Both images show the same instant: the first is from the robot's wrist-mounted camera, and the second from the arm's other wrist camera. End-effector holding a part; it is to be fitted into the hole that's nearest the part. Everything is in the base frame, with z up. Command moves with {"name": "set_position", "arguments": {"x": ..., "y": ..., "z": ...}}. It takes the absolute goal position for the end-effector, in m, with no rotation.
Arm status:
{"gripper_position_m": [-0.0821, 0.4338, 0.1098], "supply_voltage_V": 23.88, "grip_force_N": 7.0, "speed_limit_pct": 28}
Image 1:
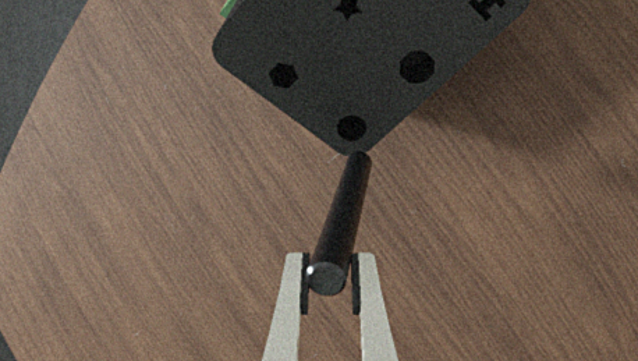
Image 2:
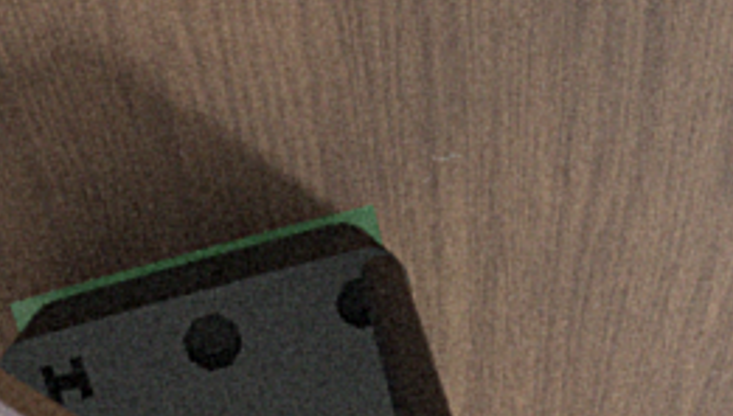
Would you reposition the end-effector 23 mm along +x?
{"name": "set_position", "arguments": {"x": -0.0591, "y": 0.4338, "z": 0.1098}}
